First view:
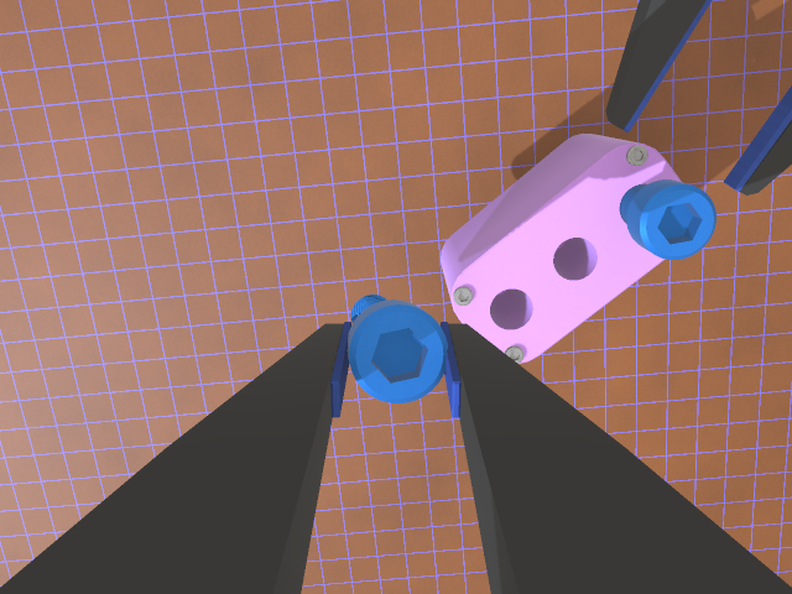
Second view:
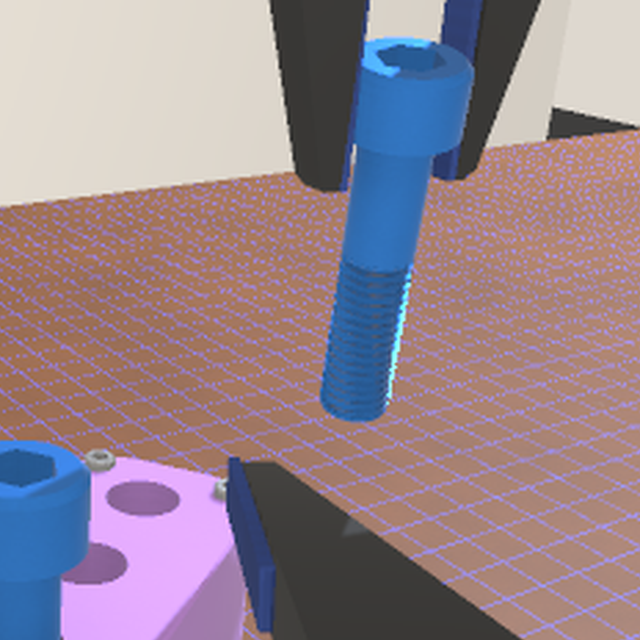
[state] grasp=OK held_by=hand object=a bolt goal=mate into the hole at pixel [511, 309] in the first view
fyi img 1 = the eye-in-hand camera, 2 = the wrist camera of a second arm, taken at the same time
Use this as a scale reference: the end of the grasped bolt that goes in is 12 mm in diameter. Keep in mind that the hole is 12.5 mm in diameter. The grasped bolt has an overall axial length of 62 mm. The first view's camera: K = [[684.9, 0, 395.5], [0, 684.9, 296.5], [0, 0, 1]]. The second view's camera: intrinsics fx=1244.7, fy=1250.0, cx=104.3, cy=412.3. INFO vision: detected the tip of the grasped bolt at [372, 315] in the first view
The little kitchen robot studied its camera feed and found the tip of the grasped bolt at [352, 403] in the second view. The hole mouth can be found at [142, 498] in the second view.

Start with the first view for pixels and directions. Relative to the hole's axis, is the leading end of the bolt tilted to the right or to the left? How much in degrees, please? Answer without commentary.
Left, 9°
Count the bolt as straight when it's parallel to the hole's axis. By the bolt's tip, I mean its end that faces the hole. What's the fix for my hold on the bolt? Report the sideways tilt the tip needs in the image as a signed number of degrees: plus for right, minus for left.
9°
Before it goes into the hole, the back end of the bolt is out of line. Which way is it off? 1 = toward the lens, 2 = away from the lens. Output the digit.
1
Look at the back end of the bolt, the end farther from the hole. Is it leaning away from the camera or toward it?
Toward it
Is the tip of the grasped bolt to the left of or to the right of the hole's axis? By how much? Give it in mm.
Left, 39 mm
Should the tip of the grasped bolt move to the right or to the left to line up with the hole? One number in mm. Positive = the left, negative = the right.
-39
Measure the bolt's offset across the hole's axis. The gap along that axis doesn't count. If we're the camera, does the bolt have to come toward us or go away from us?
away from us
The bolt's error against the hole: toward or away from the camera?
Toward
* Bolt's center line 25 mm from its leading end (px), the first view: [380, 328]
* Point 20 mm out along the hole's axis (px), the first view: [523, 332]
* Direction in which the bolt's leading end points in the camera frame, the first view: [-0.12, -0.09, 0.99]
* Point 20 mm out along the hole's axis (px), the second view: [148, 387]
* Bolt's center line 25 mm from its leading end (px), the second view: [373, 280]
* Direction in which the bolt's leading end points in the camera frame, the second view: [-0.01, 0.80, 0.60]
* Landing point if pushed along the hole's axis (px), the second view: [345, 461]
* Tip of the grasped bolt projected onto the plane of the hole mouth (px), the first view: [373, 303]
